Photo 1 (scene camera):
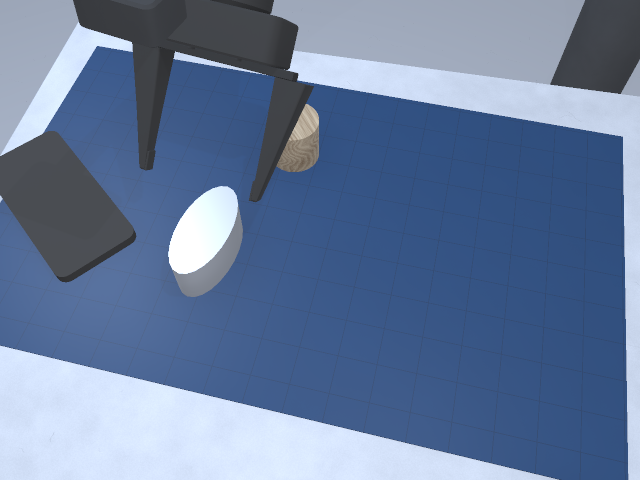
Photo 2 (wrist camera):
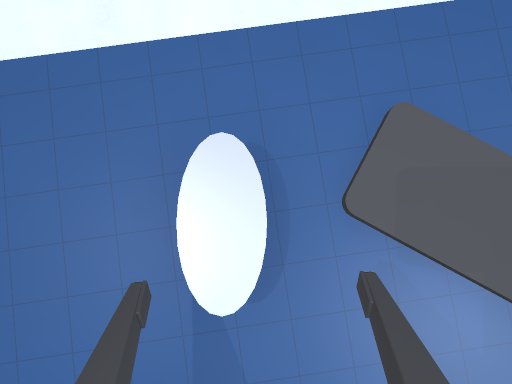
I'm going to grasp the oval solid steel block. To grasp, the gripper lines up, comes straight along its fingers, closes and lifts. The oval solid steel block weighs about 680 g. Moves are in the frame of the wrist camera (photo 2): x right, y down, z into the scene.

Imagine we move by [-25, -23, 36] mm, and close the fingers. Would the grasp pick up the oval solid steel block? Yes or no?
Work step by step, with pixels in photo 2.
Open fingertips: [117, 222] and [286, 215]
Their height above the table: 17 mm
Way in: clear.
The fingers overlap it by 31 mm from their tips.
Width at the pads: 38 mm
Once gripped, the pads press on it head-on.
Weight: about 680 g
Center of mass: [224, 223]
The pads can hold that.
Answer: Yes

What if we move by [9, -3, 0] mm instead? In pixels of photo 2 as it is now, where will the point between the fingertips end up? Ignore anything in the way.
[276, 276]

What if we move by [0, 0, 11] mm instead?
[253, 277]

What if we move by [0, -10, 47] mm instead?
[254, 242]

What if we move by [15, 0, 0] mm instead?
[291, 283]
